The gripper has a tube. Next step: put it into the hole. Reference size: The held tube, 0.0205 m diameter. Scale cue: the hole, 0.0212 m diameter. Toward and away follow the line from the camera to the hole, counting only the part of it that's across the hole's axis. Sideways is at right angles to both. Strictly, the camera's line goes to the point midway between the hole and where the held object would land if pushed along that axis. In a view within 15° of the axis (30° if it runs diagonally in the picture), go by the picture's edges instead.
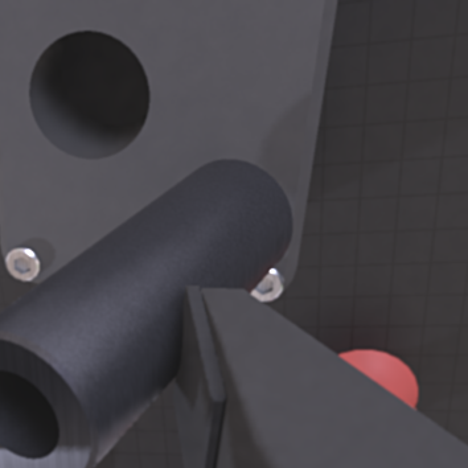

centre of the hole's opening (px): (88, 97)
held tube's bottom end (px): (232, 221)
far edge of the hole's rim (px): (66, 153)
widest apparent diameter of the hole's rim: 129 px
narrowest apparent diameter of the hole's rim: 120 px
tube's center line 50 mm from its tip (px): (74, 363)
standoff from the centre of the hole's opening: 11.2 mm
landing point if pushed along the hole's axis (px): (235, 198)
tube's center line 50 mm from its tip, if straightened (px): (205, 377)

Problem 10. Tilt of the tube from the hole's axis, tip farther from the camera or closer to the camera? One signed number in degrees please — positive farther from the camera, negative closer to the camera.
-9

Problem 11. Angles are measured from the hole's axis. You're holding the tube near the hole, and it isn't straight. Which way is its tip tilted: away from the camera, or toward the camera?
toward

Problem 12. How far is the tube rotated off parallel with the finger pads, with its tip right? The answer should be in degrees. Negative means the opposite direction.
31

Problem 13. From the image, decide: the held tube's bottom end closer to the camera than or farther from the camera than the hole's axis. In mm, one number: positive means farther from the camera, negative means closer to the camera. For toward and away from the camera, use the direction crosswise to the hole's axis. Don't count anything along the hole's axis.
4.9

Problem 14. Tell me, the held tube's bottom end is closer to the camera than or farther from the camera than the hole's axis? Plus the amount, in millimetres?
farther, 4.9 mm

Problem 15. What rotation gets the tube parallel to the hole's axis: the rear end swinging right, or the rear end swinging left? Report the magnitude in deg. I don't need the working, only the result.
right, 16°

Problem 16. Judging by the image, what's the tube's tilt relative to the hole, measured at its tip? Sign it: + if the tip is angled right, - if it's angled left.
16°
